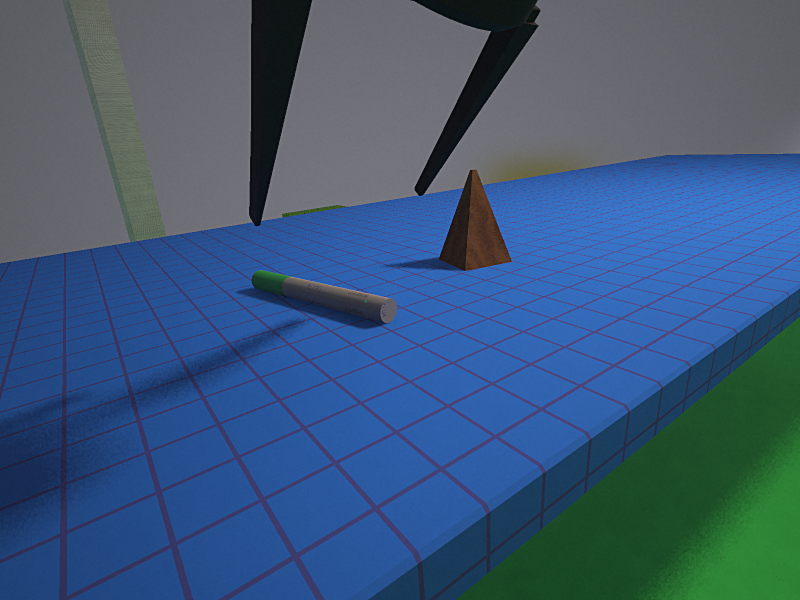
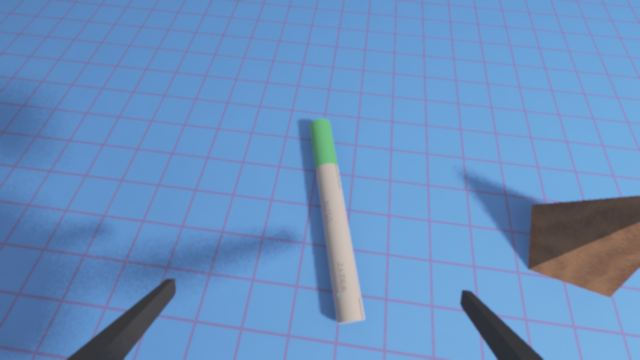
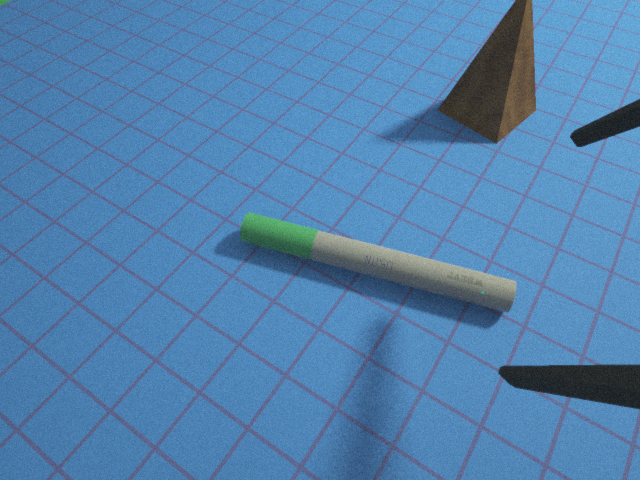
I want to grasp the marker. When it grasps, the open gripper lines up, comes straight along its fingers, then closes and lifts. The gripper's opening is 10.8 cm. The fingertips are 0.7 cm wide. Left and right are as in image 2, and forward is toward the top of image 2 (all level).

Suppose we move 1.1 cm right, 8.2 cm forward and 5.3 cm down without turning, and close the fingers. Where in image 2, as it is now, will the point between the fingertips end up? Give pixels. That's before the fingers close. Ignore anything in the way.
(335, 172)

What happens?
The fingers miss it, and close on air.

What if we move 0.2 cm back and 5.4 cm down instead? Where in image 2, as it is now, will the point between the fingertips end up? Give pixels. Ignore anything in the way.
(317, 310)

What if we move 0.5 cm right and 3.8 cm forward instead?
(330, 200)

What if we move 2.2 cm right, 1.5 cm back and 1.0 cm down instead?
(374, 335)

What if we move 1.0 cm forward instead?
(318, 264)

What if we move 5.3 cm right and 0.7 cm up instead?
(464, 288)

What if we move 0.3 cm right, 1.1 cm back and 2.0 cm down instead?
(324, 326)
